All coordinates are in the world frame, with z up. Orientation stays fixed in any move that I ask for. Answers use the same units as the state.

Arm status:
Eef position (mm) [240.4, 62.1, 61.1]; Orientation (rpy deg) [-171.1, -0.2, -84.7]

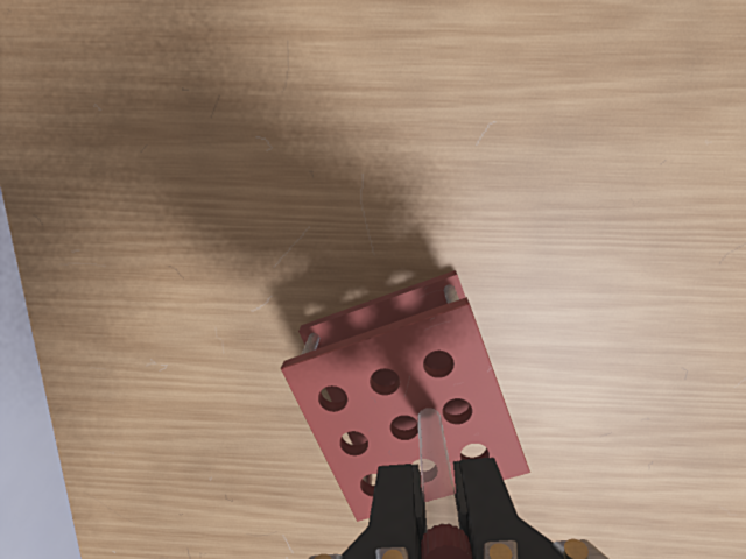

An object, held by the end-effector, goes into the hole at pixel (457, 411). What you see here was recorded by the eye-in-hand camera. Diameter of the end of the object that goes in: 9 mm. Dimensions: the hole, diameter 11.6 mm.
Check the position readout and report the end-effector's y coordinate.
62.1 mm
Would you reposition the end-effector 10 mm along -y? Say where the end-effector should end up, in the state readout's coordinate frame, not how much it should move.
[240.4, 52.1, 61.1]
